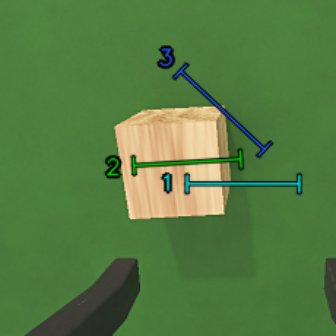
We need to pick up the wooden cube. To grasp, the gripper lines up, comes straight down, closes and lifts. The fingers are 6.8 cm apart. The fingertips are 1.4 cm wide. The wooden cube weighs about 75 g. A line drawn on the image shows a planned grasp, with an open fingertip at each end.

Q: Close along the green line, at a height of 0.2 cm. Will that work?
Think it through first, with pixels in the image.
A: Open fingertips: (133, 165) and (240, 159)
Way in: clear.
The fingers overlap it by 4.8 cm from their tips.
Width at the pads: 4.9 cm
Once gripped, the pads press on it head-on.
Weight: about 75 g
Center of mass: (180, 158), 0.9 cm horizontally from the middle of where it's gripped
The pads can hold that.
Answer: Yes
